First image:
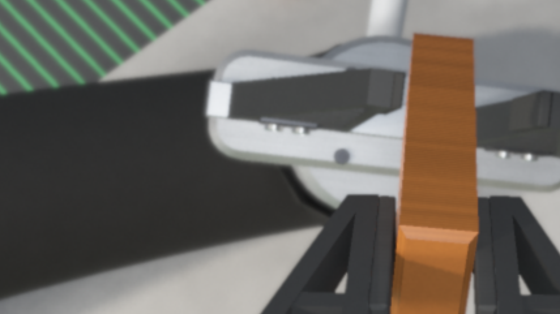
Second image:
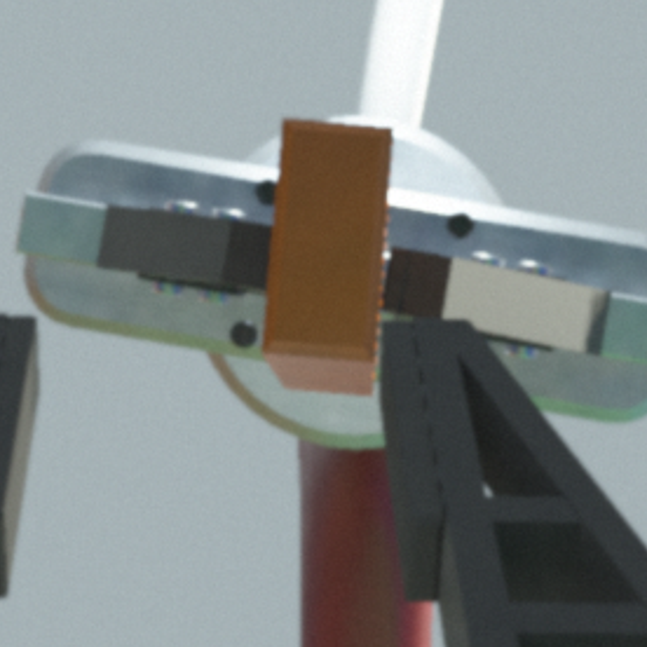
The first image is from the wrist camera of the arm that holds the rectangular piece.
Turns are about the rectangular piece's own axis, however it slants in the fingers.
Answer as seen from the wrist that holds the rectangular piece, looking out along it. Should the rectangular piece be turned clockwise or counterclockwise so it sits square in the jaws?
Counterclockwise
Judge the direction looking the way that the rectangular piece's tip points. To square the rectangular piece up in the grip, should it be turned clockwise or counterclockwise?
Counterclockwise
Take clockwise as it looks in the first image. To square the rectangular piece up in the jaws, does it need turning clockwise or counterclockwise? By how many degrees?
Counterclockwise, 5 deg
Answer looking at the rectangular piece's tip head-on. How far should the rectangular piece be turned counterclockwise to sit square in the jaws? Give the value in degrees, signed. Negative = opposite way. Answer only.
-5
